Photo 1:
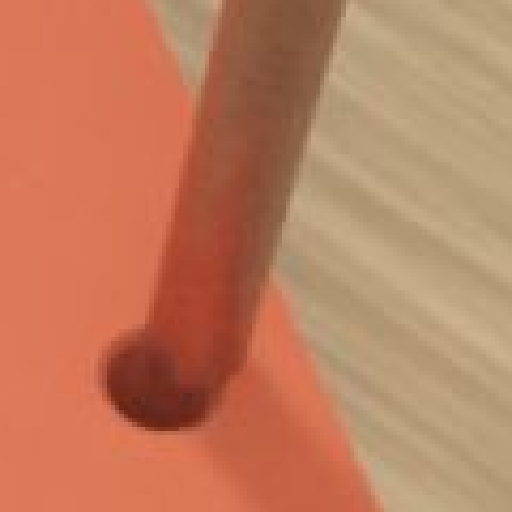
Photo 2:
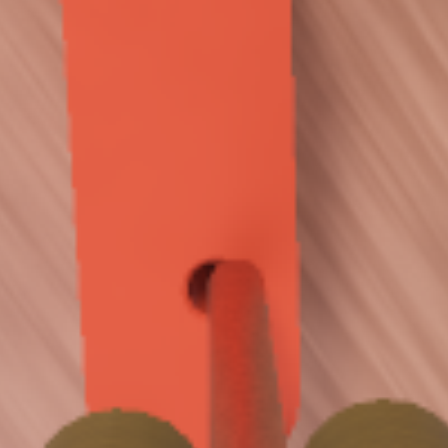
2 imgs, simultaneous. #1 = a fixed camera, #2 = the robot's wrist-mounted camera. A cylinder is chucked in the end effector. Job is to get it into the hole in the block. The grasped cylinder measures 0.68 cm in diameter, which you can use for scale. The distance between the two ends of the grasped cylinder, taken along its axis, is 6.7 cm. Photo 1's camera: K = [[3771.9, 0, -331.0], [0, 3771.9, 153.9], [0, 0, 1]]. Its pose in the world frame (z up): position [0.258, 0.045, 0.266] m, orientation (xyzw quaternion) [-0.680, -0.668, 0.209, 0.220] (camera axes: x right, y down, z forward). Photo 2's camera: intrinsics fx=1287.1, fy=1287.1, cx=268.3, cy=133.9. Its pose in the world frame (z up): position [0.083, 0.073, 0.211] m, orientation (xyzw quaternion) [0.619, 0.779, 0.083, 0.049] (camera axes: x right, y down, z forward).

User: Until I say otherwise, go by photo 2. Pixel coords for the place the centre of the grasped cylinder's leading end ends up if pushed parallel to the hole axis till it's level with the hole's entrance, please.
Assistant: (236, 281)
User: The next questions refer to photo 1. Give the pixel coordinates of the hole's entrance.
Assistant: (161, 379)
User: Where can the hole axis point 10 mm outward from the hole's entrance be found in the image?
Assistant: (179, 294)
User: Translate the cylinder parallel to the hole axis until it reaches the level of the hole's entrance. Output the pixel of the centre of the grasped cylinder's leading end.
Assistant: (191, 357)
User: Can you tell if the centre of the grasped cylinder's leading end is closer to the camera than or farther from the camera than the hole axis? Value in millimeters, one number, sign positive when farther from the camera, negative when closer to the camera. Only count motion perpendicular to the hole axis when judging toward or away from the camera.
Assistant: 2
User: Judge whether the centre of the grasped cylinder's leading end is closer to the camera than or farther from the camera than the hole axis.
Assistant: Farther
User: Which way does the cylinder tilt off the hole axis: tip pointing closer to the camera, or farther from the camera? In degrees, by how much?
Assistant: 1° closer
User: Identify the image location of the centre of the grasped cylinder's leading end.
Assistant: (195, 343)
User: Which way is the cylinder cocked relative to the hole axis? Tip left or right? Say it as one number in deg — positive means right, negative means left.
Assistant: -1
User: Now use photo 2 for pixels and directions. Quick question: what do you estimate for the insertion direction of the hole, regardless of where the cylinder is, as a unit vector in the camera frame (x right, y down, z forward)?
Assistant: [-0.03, -0.19, 0.98]
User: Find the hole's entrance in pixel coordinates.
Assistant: (216, 290)
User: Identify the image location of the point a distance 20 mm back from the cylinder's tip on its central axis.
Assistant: (240, 343)
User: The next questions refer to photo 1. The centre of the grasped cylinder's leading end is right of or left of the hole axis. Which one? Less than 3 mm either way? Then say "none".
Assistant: none
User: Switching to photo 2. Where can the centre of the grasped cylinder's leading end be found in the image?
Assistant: (236, 285)
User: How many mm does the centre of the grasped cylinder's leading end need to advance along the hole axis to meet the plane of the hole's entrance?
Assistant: 2 mm
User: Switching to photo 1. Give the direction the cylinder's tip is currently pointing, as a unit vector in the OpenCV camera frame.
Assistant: [-0.03, 0.58, 0.81]
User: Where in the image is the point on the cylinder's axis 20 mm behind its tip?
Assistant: (242, 162)
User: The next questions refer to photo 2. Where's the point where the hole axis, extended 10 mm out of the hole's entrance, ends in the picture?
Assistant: (215, 317)
